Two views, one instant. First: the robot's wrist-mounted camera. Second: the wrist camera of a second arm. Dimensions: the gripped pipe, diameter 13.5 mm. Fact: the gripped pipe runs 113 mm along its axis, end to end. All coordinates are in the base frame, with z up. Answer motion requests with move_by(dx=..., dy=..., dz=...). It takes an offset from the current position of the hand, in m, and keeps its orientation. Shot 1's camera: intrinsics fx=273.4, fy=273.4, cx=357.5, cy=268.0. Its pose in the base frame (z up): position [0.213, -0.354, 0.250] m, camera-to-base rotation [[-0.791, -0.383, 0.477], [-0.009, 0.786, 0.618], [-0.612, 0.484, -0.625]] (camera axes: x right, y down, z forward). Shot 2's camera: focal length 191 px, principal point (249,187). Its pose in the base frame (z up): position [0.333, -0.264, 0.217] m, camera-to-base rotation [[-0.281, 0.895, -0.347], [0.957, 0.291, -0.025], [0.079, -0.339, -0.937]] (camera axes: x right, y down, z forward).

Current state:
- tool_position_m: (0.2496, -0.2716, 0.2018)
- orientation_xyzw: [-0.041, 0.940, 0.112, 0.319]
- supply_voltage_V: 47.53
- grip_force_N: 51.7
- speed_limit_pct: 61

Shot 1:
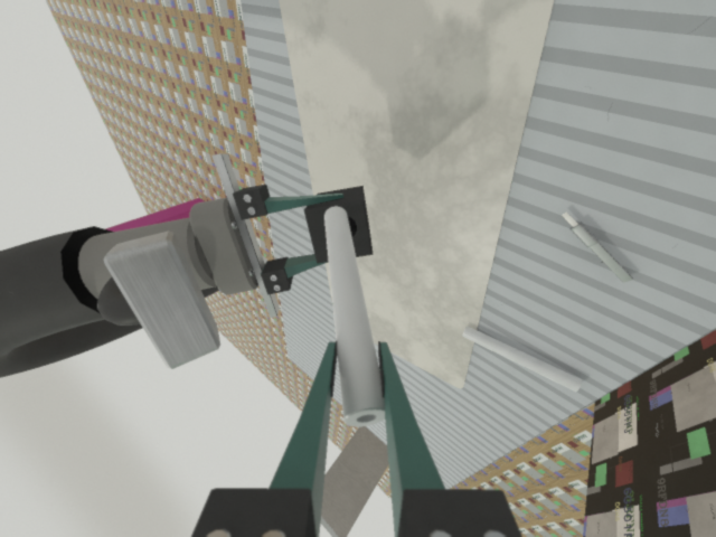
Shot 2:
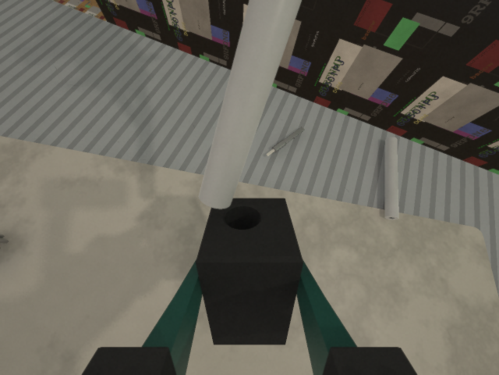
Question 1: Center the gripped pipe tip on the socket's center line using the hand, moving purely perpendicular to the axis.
move_by(dx=-0.0051, dy=0.0101, dz=-0.0008)
